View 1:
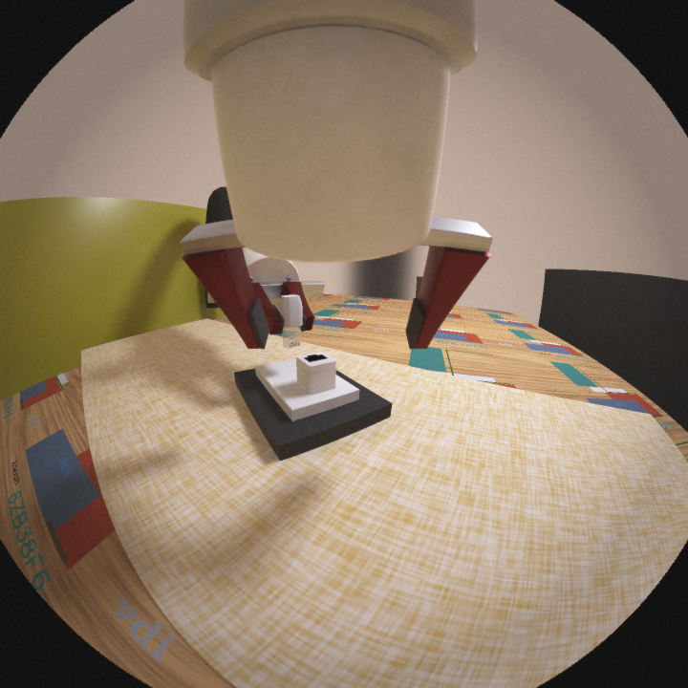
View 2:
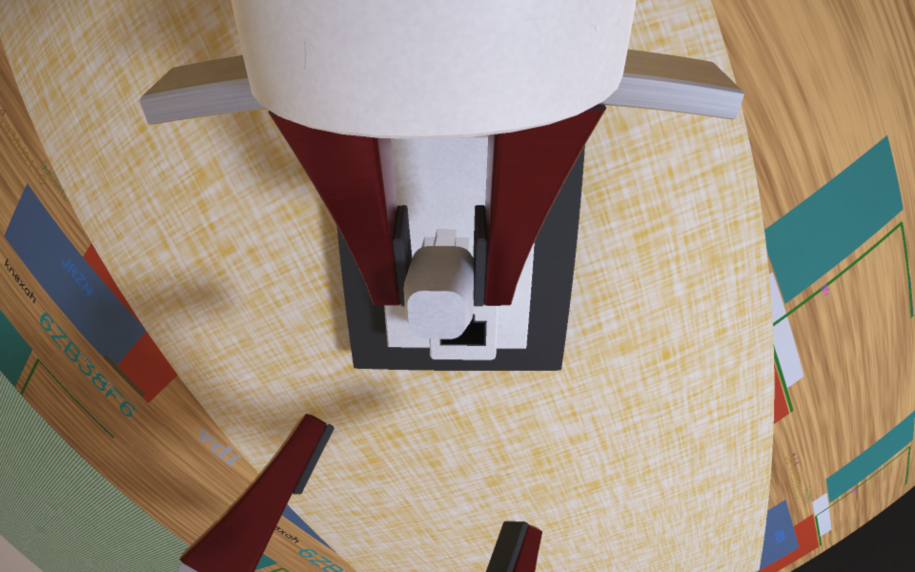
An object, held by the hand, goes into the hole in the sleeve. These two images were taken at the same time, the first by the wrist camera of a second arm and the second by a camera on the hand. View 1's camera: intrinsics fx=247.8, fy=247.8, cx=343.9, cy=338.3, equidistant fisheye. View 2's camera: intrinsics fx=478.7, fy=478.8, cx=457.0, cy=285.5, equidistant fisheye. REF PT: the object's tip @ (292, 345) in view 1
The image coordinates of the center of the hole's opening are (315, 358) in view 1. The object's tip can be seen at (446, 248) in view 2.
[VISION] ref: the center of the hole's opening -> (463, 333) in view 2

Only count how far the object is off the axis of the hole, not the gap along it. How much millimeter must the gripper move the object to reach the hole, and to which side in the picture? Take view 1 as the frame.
15.5 mm to the right
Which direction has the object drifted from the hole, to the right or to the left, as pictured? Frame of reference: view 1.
It has drifted to the left.
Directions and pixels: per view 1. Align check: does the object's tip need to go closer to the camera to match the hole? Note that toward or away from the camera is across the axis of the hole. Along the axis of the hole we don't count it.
Yes
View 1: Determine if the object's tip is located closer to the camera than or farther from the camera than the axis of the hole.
Farther
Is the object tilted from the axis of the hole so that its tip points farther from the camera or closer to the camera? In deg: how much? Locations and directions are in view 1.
0.5° farther
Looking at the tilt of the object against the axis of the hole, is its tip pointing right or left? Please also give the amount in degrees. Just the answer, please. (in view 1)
1.2° right
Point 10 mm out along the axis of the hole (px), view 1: (315, 342)
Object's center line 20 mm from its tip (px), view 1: (290, 318)
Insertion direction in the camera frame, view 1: [-0.03, 0.96, 0.28]
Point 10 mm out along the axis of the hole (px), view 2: (462, 352)
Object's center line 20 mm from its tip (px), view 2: (441, 281)
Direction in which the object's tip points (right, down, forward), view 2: [0.04, -0.44, 0.90]
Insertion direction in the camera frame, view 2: [0.02, -0.44, 0.90]
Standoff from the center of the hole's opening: 1.2 mm
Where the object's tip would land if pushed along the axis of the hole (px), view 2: (447, 246)
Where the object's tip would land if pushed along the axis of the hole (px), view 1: (292, 347)
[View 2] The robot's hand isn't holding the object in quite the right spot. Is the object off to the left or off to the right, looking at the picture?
It's off to the left.
